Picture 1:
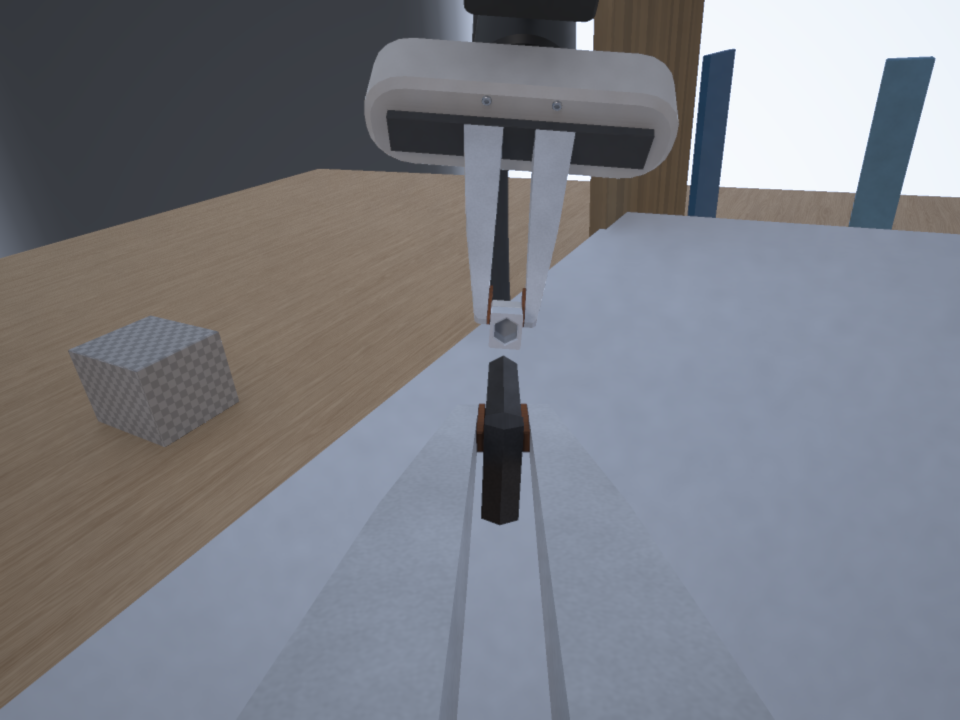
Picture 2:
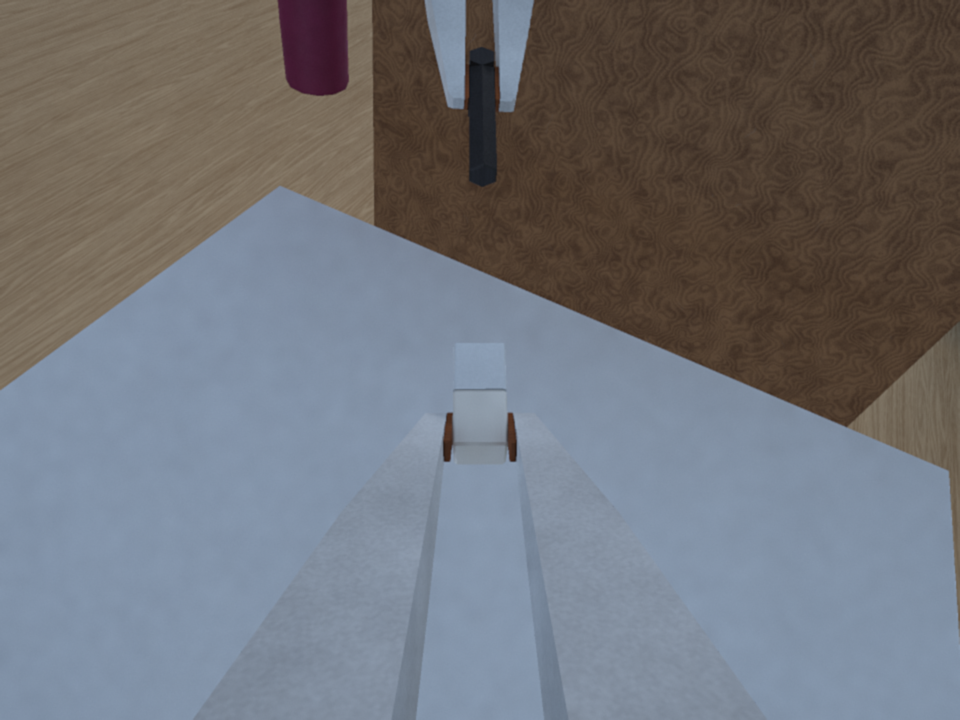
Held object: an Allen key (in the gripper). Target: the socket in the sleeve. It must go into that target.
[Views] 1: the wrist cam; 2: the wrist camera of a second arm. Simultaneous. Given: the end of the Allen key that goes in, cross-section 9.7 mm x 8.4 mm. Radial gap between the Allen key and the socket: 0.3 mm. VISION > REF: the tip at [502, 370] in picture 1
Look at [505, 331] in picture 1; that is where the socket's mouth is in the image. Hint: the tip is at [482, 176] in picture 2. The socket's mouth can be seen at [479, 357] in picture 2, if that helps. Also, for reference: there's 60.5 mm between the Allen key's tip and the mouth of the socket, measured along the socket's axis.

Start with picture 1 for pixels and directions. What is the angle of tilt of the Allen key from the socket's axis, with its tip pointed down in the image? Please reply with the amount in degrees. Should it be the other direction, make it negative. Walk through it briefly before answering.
Tip at [502, 370]
50 mm back along its center line: [503, 439]
If it were straight, that would be at [503, 439]
The difference has a component of 0.0 px up in the image
At about 4.23 px/mm, that's 0.0 / 4.23 = 0.0 mm
Its back end leans asin(0.0 / 50) = 0° that way
=> 0
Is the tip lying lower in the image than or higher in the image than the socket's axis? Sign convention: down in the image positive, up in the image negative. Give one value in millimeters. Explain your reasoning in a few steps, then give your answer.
Tip at [502, 370], socket at [505, 331]
Gap along the axis ≈ 60.5 mm
Pushed straight in, it lands at [502, 323]
Its miss has a component of 7.8 px up in the image
Scale that way ≈ 2.47 px/mm
Offset = 7.8 / 2.47 = 3.2 mm
=> -3.2
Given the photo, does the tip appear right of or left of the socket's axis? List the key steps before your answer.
Tip at [502, 370], socket at [505, 331]
Gap along the axis ≈ 60.5 mm
Pushed straight in, it lands at [502, 323]
Its miss has a component of 3.5 px left
Scale that way ≈ 2.54 px/mm
Offset = 3.5 / 2.54 = 1.4 mm
=> left
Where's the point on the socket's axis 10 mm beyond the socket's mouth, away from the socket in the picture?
[505, 337]
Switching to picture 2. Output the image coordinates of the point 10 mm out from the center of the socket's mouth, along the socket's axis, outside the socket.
[478, 324]
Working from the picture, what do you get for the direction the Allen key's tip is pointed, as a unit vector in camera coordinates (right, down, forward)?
[0.01, 0.88, -0.48]
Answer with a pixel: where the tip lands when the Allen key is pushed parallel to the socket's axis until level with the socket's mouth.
[485, 351]
